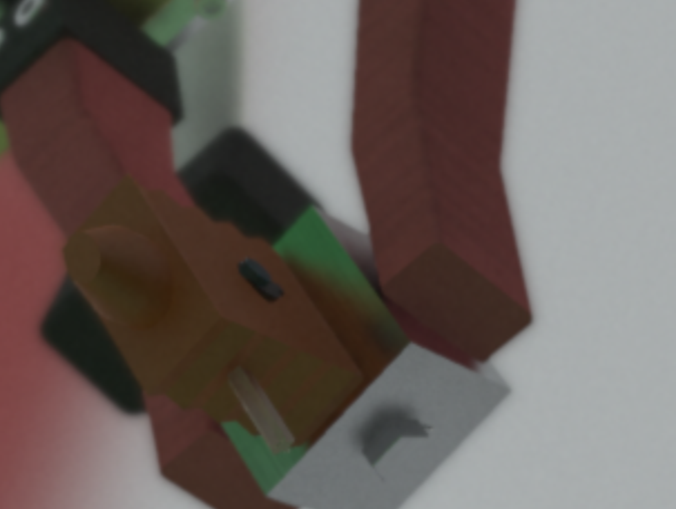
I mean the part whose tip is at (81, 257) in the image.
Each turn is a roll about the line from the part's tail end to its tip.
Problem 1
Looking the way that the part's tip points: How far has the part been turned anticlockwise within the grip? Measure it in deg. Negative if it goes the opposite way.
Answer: -9
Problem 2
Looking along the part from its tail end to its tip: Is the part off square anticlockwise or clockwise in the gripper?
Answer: clockwise
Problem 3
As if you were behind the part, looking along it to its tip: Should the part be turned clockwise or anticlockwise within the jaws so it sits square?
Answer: anticlockwise
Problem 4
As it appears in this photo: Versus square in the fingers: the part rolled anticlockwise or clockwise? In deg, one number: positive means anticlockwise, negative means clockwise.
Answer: 9
